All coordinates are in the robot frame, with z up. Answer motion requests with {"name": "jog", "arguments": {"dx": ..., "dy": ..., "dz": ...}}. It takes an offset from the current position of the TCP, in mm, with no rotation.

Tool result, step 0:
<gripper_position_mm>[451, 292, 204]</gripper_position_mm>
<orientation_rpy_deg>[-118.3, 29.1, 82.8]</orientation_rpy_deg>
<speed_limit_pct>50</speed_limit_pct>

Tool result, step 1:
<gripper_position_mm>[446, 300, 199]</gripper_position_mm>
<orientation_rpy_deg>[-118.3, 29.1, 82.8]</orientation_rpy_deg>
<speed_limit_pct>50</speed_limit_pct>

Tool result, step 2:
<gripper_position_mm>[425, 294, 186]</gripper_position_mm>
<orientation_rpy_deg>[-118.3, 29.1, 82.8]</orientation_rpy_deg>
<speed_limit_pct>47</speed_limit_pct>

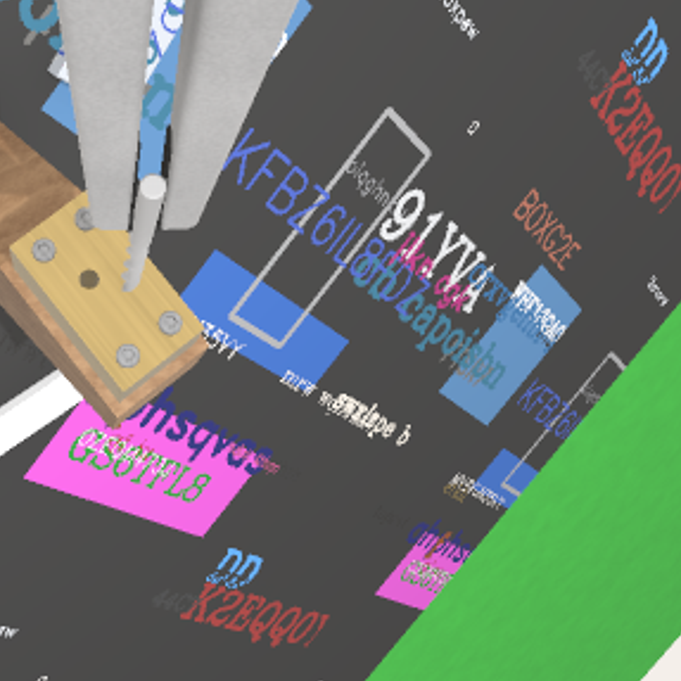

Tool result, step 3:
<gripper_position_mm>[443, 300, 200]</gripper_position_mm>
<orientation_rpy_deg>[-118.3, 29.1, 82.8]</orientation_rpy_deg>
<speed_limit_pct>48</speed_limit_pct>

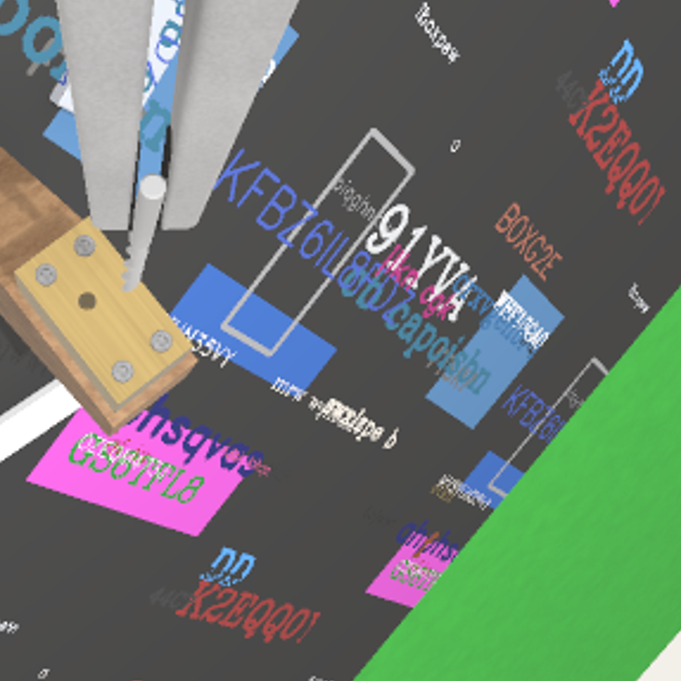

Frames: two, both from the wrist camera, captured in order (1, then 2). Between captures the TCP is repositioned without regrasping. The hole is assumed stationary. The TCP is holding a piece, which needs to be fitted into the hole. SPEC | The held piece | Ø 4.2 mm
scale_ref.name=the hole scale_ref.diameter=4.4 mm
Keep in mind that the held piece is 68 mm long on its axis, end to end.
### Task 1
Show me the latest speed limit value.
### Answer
48%
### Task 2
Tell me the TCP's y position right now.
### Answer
300
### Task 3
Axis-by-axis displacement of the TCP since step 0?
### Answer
[-8, 8, -4]
